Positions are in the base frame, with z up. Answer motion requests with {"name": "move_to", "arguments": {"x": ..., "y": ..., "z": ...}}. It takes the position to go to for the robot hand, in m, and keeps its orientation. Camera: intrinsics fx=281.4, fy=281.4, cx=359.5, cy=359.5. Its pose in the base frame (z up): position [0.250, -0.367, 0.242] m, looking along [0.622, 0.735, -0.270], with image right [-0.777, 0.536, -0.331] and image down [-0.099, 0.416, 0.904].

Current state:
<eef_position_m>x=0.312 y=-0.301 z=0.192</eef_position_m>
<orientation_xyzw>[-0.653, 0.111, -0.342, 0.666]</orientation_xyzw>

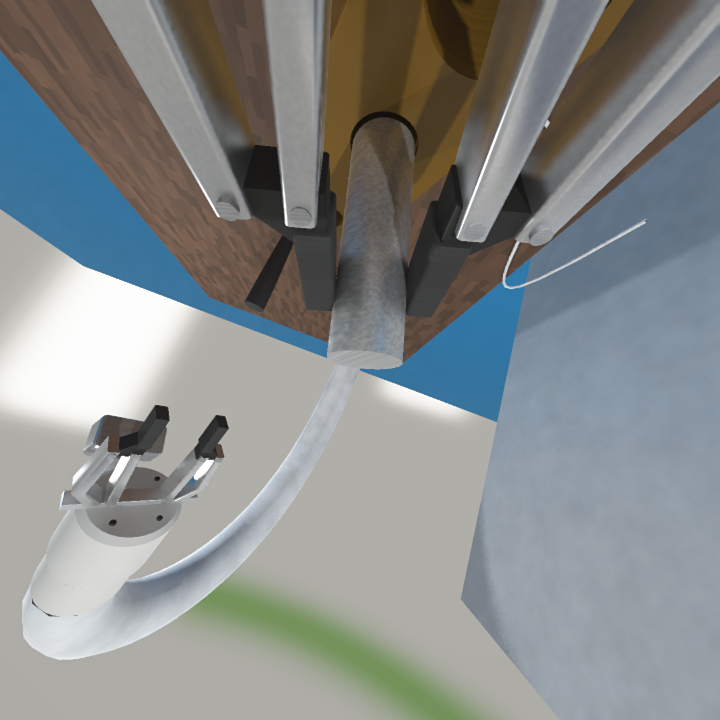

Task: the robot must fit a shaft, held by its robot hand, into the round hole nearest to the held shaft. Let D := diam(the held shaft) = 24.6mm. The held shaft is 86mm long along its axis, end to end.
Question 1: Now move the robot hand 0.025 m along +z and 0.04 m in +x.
{"name": "move_to", "arguments": {"x": 0.352, "y": -0.301, "z": 0.217}}
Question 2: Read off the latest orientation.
[-0.653, 0.111, -0.342, 0.666]
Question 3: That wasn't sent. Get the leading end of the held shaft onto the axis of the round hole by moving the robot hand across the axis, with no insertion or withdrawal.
{"name": "move_to", "arguments": {"x": 0.312, "y": -0.301, "z": 0.192}}
